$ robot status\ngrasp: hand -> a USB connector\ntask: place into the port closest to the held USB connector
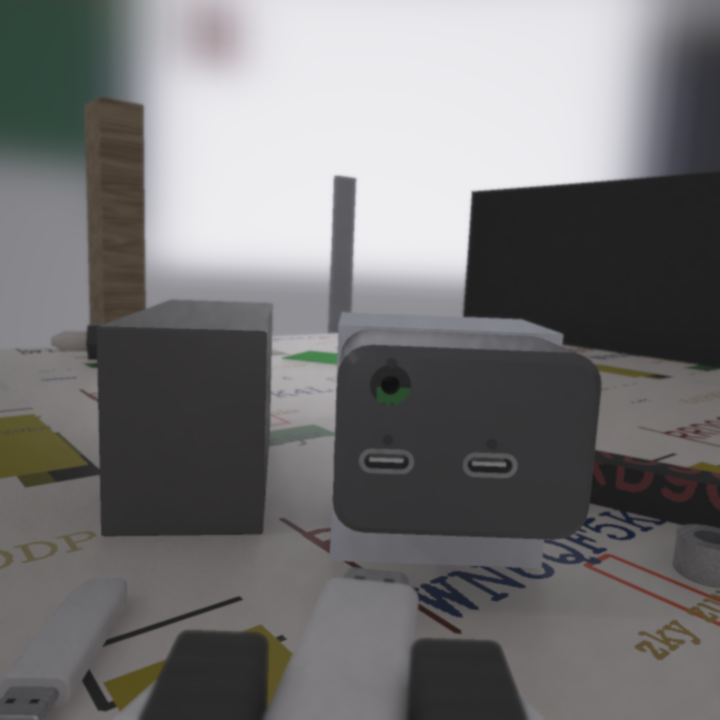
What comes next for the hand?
Tilt the USB connector's back end 7° to the right and 6° further from the camera, pivoting on its tip. Move the USB connector 3.5 mm to the right and 1.2 mm nearer to the camera. Then guide it straight in.
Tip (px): (376, 578)
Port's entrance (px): (386, 461)
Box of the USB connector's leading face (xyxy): [345, 566, 408, 590]
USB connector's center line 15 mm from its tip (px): (361, 635)
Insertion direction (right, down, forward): [-0.01, -0.15, 0.99]
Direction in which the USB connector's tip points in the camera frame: [0.13, -0.06, 0.99]
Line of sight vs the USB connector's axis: 23°
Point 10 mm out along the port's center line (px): (389, 478)
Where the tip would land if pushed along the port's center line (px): (369, 469)
